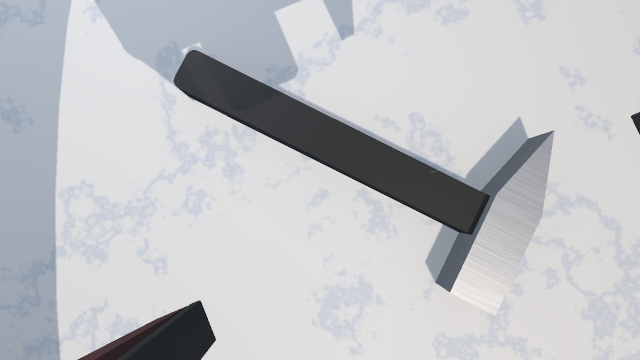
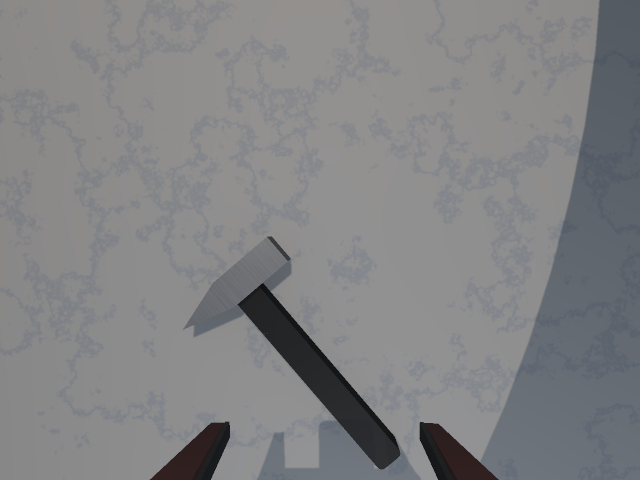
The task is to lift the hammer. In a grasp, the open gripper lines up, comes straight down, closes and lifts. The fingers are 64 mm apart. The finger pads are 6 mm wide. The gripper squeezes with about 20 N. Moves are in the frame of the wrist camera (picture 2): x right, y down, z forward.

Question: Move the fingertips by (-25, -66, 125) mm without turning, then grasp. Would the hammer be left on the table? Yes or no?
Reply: Yes
